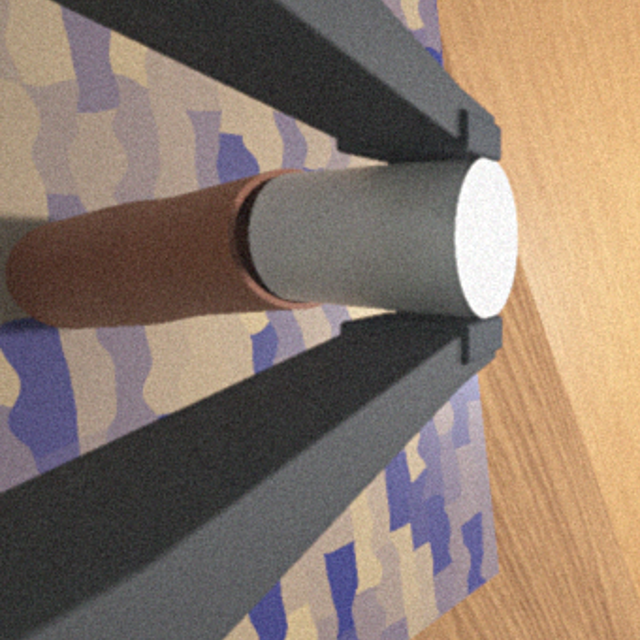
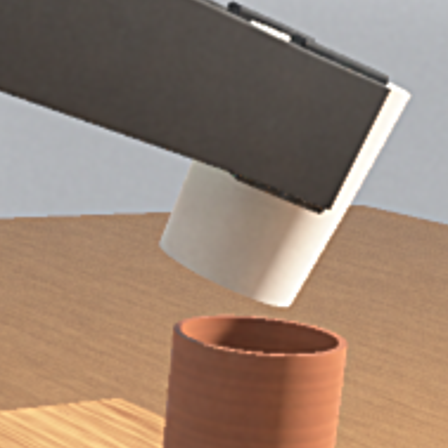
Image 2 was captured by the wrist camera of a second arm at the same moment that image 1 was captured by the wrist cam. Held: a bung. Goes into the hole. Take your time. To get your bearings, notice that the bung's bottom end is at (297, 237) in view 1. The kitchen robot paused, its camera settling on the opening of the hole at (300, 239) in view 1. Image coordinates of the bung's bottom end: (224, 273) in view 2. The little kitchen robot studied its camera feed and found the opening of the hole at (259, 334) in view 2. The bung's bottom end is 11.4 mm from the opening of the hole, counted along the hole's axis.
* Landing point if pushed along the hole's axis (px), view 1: (265, 242)
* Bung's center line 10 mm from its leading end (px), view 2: (248, 223)
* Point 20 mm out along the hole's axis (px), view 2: (271, 227)
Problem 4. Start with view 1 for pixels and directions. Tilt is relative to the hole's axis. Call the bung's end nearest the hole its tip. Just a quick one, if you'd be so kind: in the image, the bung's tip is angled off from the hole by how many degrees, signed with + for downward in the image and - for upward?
-8.4°
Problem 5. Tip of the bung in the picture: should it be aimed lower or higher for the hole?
lower
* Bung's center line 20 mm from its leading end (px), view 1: (385, 237)
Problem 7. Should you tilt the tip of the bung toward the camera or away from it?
away
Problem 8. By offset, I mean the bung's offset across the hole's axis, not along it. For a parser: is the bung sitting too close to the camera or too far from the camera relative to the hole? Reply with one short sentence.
It is too close to the camera.
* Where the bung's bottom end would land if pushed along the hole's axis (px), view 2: (218, 334)
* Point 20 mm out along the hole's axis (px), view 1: (357, 229)
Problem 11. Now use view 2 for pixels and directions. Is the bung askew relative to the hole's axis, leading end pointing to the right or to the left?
Left
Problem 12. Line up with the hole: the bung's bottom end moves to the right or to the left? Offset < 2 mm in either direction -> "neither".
Right
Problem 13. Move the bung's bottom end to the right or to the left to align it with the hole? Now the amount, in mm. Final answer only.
7.5 mm right
